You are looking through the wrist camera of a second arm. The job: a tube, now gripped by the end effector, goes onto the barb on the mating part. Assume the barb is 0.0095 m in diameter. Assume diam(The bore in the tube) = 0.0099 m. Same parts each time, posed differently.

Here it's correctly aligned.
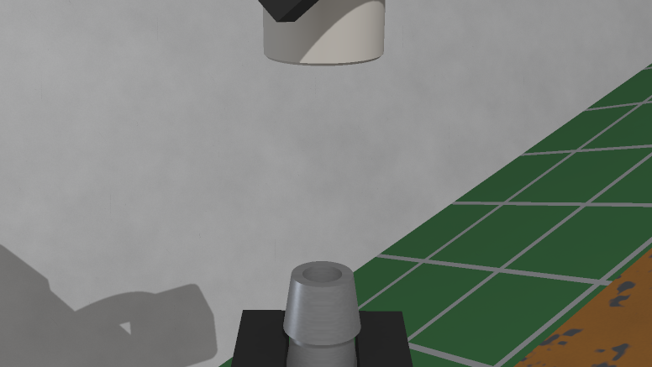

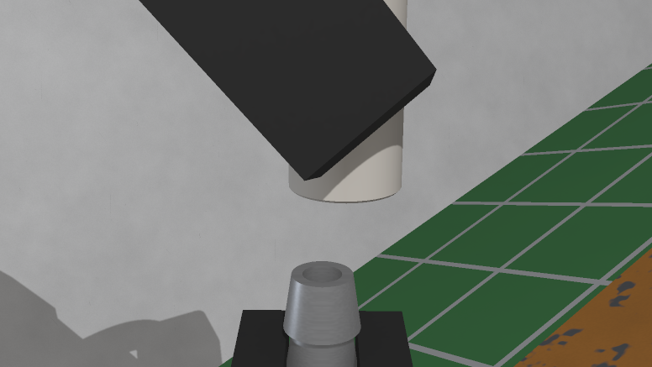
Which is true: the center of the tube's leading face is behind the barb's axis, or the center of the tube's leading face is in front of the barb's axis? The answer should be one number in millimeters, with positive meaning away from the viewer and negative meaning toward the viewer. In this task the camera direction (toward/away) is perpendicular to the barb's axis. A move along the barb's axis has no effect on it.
+1

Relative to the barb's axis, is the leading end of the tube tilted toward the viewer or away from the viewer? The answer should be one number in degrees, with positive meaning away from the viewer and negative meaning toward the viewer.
-3
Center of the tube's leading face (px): (344, 187)
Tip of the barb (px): (322, 273)
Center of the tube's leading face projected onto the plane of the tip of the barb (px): (343, 272)

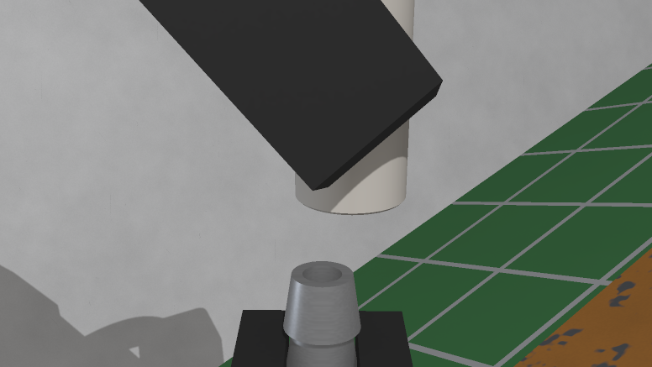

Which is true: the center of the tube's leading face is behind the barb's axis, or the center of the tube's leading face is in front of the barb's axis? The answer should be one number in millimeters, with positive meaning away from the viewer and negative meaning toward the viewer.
+2

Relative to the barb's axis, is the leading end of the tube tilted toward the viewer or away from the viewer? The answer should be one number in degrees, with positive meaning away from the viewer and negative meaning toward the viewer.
0
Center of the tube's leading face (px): (350, 196)
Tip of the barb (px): (322, 273)
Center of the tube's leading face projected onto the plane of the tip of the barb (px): (348, 267)

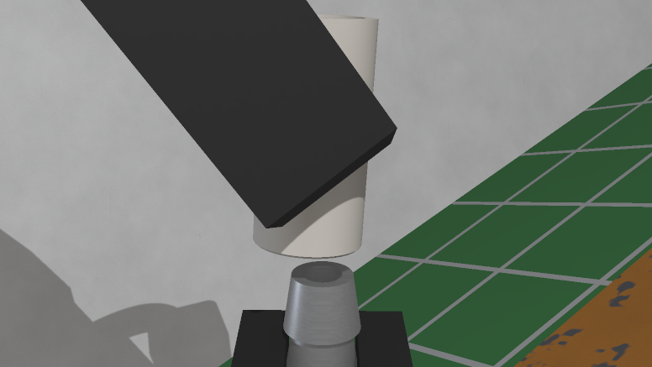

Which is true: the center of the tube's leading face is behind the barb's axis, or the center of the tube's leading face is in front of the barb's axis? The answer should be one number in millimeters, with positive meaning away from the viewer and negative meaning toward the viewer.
+1

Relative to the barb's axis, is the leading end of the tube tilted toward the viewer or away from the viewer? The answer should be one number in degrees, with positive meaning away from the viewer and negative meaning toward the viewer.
-6
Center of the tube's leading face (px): (307, 242)
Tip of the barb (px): (322, 273)
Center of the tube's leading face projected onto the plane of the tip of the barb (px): (307, 270)

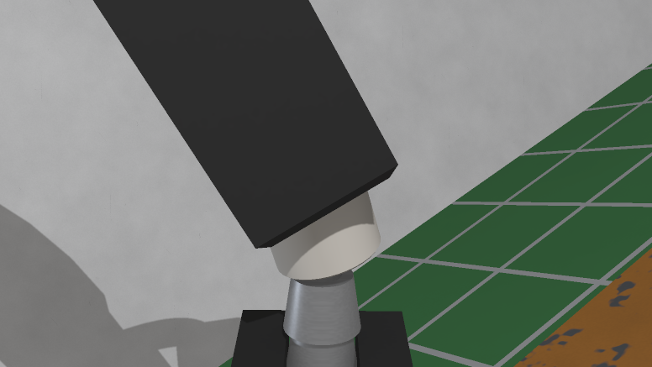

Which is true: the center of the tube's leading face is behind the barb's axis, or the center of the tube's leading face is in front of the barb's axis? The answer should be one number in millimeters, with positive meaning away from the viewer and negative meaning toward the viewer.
+1

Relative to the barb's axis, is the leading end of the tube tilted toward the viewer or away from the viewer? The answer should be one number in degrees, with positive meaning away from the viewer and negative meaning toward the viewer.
+4
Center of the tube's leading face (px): (328, 252)
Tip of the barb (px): (322, 273)
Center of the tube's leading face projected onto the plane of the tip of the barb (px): (328, 269)

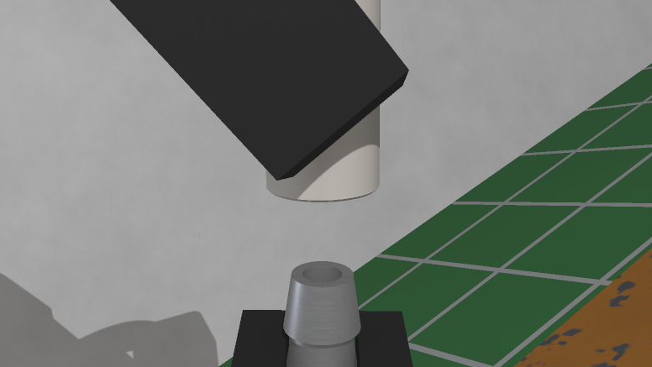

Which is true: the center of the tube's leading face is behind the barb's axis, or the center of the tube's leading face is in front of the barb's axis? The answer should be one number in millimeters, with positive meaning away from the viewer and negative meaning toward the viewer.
0

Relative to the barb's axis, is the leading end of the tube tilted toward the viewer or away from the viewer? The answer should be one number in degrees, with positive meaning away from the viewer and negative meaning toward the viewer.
-4
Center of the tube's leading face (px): (322, 187)
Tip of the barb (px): (322, 273)
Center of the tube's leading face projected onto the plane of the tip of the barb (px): (322, 273)

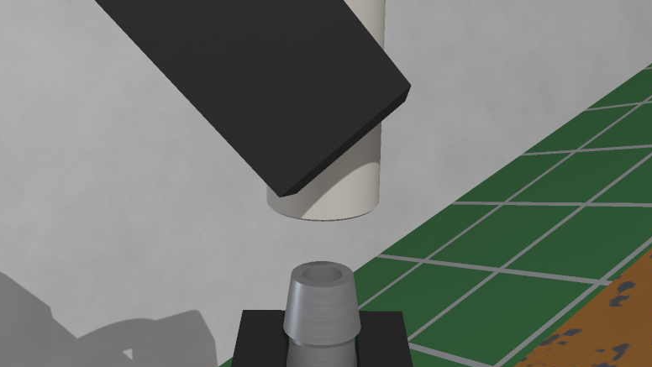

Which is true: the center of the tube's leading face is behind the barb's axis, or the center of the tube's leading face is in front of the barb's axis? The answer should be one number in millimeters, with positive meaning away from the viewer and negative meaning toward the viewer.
0

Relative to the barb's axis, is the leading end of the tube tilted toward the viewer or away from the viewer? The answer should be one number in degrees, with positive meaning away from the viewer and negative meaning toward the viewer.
0
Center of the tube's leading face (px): (322, 201)
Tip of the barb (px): (322, 273)
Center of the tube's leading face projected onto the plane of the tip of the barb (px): (322, 273)

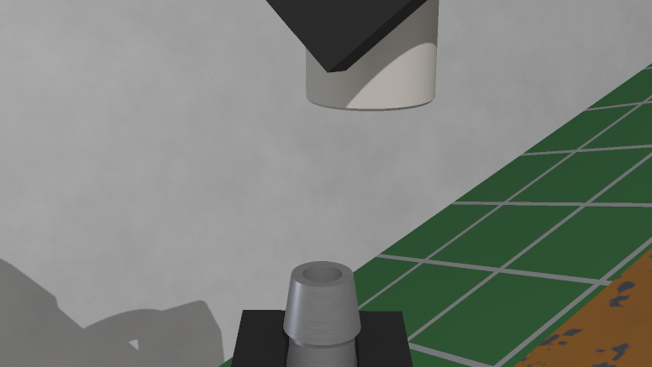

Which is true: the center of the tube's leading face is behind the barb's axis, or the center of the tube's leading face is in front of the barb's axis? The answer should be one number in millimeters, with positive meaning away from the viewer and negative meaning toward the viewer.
-7

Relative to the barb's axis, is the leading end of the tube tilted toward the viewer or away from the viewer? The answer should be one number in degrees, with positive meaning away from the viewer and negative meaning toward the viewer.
-2
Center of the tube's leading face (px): (370, 98)
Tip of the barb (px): (322, 273)
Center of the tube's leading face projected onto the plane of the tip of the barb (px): (364, 301)
